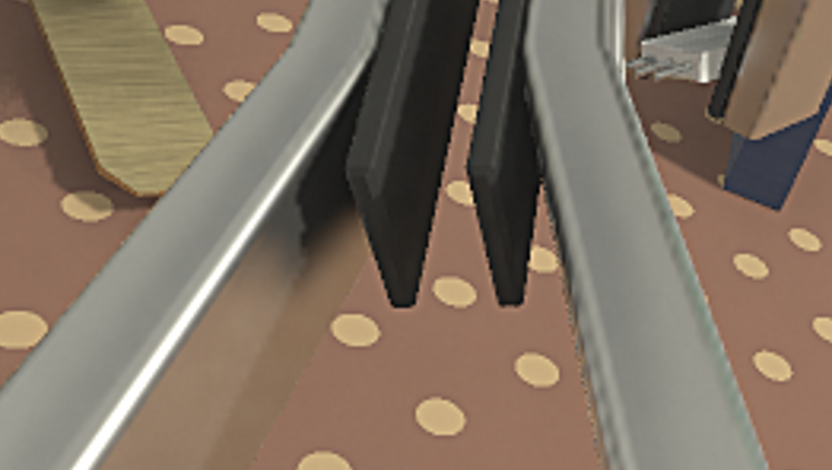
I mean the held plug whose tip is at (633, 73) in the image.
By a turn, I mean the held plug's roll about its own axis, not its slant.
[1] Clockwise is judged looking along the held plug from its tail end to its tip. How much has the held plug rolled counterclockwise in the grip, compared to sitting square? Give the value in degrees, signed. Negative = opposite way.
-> -16.4
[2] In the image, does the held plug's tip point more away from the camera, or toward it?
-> toward
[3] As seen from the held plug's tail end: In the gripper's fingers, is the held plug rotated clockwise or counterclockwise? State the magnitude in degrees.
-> clockwise, 16.4°
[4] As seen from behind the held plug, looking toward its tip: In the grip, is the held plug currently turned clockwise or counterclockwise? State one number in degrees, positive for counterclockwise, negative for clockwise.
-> -16.4
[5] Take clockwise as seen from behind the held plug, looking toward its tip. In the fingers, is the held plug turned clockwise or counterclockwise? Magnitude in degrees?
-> clockwise, 16.4°
